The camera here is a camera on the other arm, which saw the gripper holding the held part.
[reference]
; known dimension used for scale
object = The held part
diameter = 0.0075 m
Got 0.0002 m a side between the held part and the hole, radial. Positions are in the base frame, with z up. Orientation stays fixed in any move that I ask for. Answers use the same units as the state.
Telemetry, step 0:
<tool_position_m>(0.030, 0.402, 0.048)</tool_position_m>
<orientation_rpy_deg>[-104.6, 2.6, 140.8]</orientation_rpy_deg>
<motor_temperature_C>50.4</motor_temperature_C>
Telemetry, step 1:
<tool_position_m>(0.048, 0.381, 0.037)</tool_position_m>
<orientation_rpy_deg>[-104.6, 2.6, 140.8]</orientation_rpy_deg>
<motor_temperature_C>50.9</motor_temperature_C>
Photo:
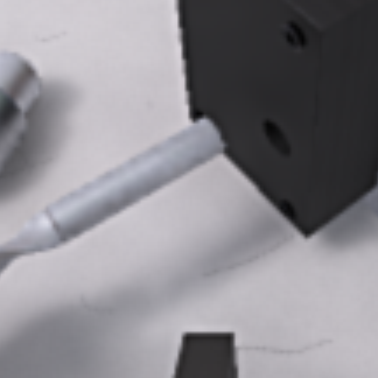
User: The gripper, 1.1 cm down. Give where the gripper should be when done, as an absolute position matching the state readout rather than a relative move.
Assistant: (0.048, 0.381, 0.026)
